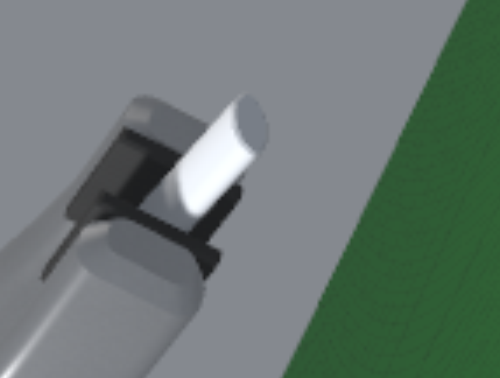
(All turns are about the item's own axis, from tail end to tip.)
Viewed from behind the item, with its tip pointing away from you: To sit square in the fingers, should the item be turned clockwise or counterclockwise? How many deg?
Counterclockwise, 24°
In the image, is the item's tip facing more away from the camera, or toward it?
Toward
